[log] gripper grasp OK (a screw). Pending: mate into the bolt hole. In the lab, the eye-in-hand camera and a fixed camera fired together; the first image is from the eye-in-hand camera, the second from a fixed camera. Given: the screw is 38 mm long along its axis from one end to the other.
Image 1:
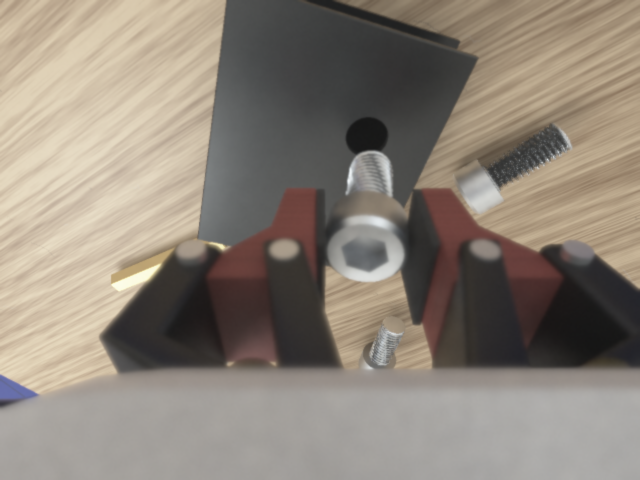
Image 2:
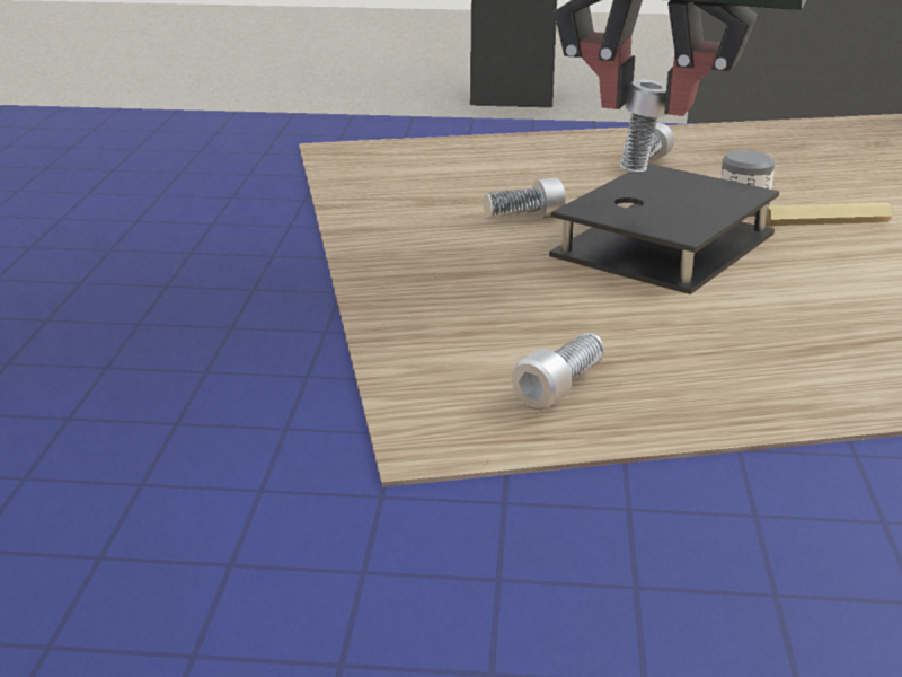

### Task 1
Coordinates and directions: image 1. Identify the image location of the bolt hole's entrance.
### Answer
(366, 137)

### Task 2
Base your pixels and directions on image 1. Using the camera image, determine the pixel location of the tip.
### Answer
(371, 168)

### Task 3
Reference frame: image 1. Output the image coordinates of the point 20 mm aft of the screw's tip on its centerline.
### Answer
(368, 208)

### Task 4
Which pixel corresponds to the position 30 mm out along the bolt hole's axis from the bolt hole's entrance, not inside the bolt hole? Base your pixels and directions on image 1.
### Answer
(378, 188)

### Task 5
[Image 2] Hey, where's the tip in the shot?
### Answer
(633, 167)

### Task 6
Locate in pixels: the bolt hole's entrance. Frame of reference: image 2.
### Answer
(629, 202)

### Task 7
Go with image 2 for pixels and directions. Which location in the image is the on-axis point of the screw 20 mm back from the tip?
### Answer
(642, 124)

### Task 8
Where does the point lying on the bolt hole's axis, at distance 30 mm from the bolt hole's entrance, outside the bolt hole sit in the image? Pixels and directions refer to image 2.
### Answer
(634, 137)

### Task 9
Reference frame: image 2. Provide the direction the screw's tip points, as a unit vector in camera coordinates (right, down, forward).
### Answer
[-0.13, 0.87, 0.48]

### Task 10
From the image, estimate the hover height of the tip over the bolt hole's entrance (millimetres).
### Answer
15.4 mm

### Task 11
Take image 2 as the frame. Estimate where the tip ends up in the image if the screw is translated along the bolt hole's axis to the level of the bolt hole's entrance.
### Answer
(630, 200)

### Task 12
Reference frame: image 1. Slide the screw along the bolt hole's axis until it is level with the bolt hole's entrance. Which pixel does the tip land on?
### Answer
(366, 144)

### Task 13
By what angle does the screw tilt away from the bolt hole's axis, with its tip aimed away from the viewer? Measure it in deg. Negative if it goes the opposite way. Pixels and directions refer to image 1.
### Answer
2

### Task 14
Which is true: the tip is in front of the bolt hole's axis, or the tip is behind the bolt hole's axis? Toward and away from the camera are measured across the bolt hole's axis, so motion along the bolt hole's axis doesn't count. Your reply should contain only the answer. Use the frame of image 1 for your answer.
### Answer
behind

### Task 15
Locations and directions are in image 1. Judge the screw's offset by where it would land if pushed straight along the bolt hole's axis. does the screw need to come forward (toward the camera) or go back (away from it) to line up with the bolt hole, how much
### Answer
forward, 2.3 mm

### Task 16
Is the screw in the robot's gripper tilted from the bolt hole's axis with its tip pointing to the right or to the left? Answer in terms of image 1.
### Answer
right

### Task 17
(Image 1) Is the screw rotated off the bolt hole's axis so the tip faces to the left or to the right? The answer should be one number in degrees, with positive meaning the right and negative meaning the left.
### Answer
8

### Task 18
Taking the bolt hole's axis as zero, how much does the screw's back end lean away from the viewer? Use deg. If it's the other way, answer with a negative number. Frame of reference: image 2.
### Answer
-2

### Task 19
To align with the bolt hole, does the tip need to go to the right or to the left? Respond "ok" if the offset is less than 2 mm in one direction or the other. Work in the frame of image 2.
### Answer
ok
